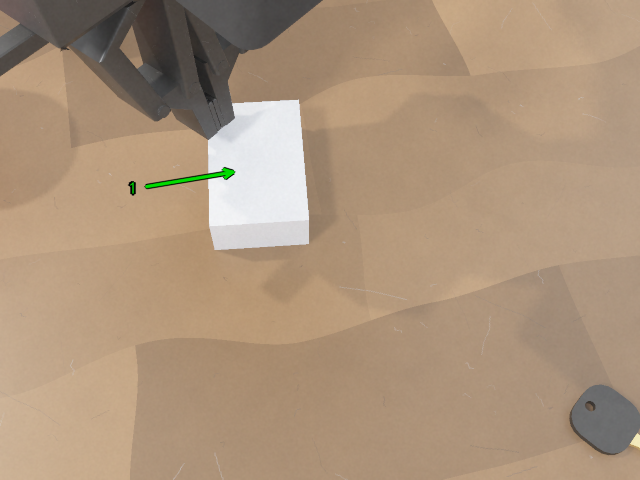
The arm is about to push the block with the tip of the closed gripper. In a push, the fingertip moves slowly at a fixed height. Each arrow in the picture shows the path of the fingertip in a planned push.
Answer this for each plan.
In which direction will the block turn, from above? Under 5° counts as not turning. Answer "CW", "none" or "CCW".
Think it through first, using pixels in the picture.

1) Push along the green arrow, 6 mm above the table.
Center of mass: [257, 173]
Path: [146, 186] to [232, 172]
Looking along the push, its line passes 6 mm left of the center of mass.
Pushing on the left turns it clockwise.
Answer: CW
